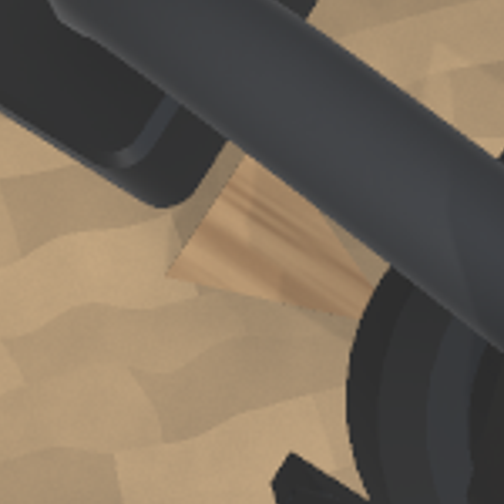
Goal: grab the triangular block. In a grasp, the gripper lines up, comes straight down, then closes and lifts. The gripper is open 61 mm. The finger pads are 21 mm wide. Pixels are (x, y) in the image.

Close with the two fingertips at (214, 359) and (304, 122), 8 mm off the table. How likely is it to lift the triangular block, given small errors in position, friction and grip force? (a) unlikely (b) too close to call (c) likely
c
